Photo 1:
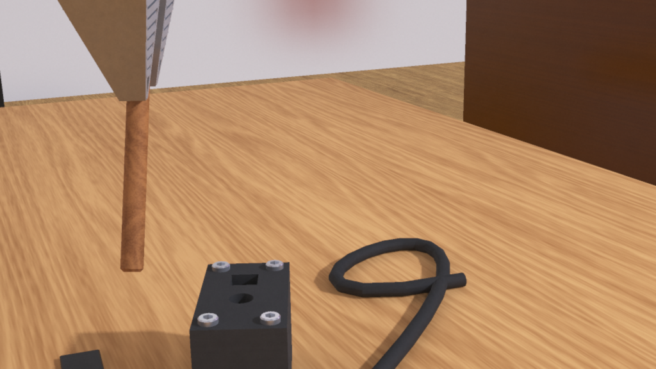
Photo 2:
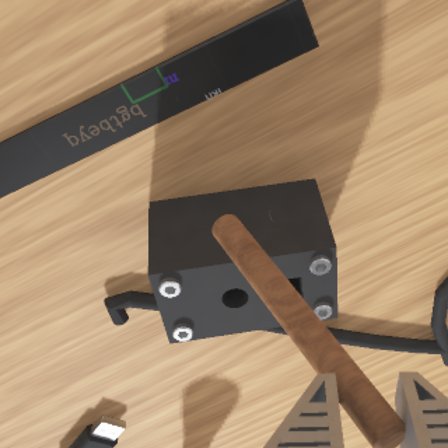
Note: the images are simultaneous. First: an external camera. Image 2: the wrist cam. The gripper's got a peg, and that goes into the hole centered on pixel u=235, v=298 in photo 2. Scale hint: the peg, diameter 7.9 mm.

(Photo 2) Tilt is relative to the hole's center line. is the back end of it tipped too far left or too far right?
right
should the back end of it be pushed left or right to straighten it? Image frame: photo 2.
left
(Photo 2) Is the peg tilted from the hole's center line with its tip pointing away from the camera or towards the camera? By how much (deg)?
2° towards
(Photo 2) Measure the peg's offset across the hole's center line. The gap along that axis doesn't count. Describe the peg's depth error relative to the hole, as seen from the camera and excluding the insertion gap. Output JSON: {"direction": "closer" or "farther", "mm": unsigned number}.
{"direction": "closer", "mm": 37}
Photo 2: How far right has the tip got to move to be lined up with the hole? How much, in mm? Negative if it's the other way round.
1
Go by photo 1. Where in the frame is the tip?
[131, 271]
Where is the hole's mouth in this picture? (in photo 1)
[241, 298]
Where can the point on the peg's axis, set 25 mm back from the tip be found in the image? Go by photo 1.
[134, 199]
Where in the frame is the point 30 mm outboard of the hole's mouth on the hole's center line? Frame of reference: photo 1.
[237, 216]
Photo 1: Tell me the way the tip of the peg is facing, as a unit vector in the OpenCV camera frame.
[-0.02, 1.00, -0.08]
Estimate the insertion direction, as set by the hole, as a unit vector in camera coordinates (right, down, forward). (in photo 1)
[0.02, 0.96, 0.28]
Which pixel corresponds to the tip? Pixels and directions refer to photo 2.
[223, 224]
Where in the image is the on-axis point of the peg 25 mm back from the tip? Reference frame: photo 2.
[268, 281]
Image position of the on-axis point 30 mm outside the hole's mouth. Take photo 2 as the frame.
[244, 370]
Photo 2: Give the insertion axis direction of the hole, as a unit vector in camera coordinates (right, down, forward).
[-0.15, -0.72, 0.67]
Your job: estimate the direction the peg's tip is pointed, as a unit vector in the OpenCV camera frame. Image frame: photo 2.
[-0.50, -0.65, 0.58]
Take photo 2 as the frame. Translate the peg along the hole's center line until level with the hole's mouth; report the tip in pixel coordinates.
[221, 201]
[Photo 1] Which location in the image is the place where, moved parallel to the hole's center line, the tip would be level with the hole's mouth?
[134, 299]
